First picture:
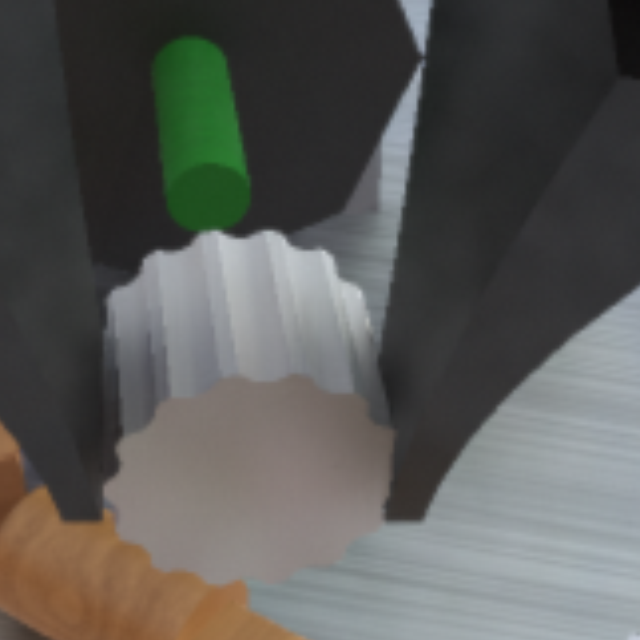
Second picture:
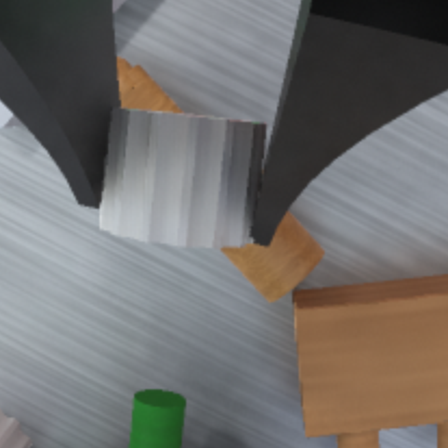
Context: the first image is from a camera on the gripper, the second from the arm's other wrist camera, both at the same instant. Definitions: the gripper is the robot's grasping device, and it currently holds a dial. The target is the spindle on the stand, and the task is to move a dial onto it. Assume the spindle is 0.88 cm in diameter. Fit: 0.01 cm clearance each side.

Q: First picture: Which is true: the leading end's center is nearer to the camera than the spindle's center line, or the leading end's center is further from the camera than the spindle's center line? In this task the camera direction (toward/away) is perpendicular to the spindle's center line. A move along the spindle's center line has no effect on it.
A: Nearer

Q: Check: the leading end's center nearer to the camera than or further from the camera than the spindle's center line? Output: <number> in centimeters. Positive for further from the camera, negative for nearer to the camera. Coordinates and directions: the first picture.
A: -0.48
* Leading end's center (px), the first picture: (232, 339)
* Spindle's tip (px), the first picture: (208, 198)
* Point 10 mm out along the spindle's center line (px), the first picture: (217, 255)
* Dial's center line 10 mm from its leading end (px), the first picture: (244, 416)
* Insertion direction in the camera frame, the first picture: [-0.10, -0.70, 0.70]
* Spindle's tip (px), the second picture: (160, 398)
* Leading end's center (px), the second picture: (176, 233)
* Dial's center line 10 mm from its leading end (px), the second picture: (182, 168)
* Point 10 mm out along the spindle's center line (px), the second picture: (165, 341)
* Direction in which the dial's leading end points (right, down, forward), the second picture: [-0.10, 0.99, 0.11]
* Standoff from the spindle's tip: 2.87 cm
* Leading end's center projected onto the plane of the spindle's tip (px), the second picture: (158, 407)
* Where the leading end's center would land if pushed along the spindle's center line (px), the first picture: (205, 160)
